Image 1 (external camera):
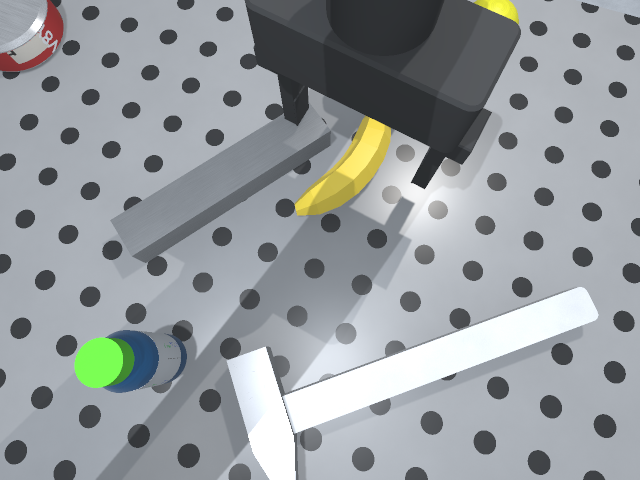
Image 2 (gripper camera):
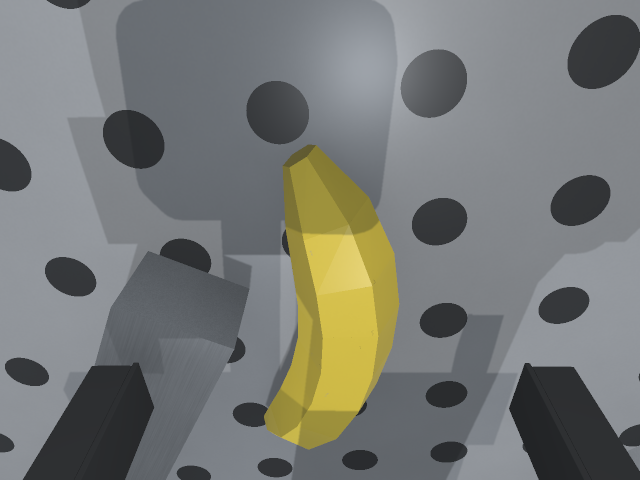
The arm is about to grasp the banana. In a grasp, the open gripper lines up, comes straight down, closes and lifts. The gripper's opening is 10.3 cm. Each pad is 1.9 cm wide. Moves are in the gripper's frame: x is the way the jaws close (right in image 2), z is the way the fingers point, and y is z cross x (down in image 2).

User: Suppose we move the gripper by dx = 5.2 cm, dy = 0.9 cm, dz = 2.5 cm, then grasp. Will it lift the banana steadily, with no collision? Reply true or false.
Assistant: false
